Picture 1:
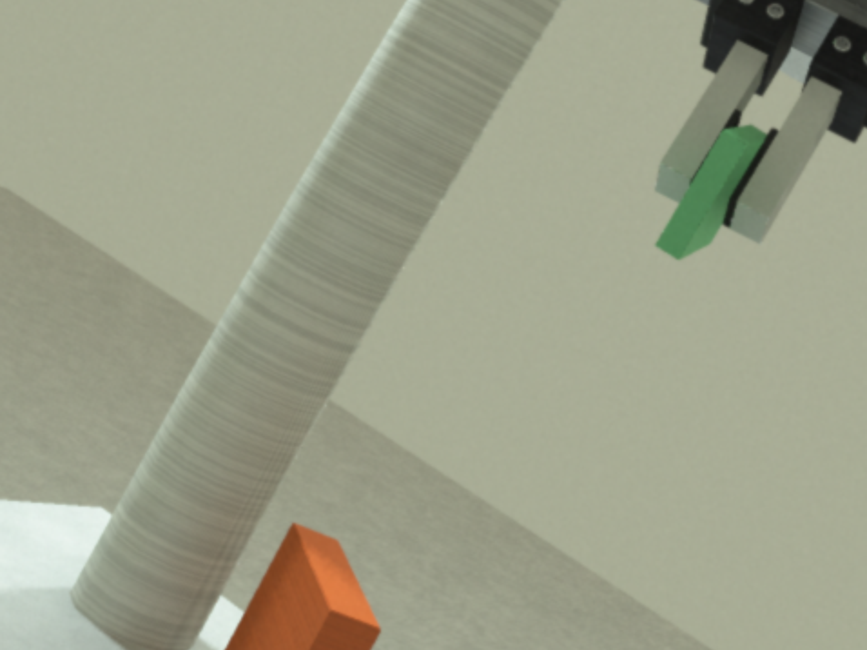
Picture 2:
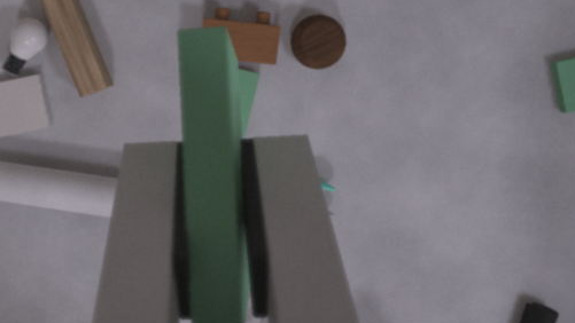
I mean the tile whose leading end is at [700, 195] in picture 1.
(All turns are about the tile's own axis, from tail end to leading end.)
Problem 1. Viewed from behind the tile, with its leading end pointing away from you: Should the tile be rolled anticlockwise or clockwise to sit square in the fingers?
clockwise
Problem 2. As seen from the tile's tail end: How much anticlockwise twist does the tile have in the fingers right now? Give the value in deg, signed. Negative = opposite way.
4.8
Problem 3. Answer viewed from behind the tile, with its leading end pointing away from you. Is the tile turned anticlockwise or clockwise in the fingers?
anticlockwise
